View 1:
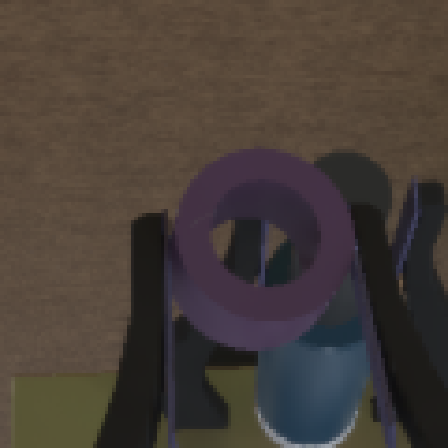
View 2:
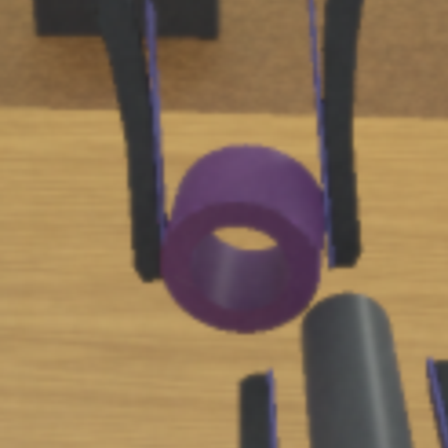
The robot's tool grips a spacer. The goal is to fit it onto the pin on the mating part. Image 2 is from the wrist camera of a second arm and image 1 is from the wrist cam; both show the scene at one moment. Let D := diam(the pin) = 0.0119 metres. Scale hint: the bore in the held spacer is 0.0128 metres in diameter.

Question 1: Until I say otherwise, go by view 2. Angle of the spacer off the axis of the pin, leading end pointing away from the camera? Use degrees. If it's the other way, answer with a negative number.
2
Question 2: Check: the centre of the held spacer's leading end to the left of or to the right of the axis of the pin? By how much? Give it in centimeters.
1.30 cm left
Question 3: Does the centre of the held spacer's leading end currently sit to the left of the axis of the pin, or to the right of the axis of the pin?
left
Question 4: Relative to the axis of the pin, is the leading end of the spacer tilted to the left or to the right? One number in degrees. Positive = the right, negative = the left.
-7
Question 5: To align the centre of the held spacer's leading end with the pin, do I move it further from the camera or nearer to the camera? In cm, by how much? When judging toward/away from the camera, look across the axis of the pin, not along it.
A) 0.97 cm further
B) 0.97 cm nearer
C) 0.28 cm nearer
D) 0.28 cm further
A
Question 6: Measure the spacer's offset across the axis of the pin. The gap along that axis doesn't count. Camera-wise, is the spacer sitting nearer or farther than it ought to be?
nearer
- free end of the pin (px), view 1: (345, 193)
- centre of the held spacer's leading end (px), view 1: (249, 267)
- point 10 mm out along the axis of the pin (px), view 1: (351, 163)
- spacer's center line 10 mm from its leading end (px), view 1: (260, 242)
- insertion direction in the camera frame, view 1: [0.07, 0.50, 0.86]
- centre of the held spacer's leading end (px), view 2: (239, 269)
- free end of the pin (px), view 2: (345, 331)
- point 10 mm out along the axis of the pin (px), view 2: (339, 288)
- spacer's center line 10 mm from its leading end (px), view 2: (247, 226)
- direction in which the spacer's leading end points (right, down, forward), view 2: [-0.10, 0.49, -0.87]
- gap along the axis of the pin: 0.14 cm
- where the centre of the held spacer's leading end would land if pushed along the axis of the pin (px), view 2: (239, 275)
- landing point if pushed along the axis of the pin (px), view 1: (248, 270)
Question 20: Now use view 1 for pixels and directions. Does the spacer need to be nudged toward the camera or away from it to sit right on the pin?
Away from it
